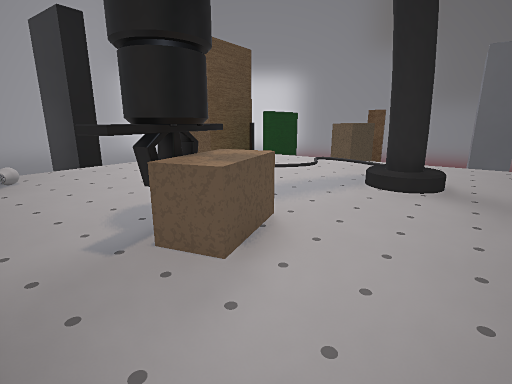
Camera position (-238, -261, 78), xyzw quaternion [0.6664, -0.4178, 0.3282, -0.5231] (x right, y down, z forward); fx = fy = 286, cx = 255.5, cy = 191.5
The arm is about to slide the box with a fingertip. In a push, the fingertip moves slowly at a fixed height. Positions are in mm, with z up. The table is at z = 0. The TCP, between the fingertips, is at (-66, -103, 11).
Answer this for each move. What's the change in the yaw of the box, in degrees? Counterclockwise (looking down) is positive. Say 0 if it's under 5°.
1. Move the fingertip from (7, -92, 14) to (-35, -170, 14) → -55
